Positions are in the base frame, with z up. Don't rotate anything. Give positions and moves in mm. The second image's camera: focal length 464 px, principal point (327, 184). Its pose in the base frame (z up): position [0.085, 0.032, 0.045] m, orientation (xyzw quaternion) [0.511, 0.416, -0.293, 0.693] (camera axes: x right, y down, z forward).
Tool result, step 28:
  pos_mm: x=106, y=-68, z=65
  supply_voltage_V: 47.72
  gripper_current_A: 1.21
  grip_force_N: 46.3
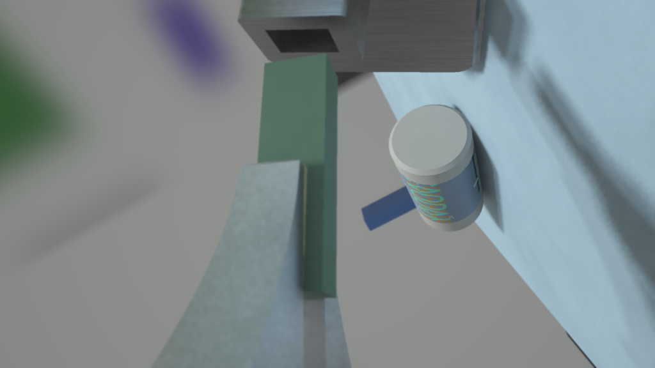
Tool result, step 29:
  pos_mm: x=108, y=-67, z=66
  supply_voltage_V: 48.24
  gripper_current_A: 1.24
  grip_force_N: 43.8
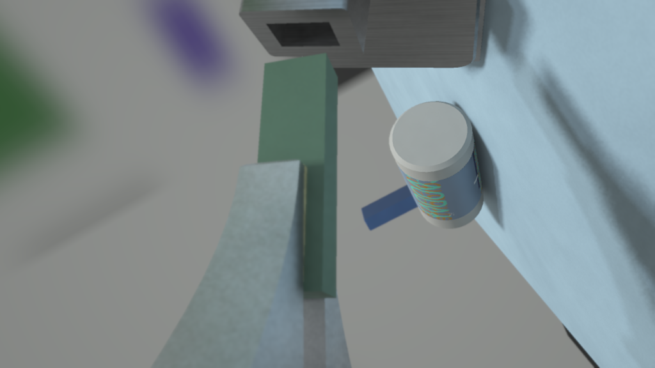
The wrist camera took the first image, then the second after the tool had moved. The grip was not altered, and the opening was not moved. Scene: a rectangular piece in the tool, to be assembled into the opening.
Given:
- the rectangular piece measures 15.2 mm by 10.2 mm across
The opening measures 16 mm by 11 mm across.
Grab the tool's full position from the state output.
x=108, y=-67, z=66
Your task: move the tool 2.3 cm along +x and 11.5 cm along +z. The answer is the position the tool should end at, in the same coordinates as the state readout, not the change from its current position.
x=131, y=-67, z=181
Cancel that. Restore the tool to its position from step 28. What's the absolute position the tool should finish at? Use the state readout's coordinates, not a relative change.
x=106, y=-68, z=65
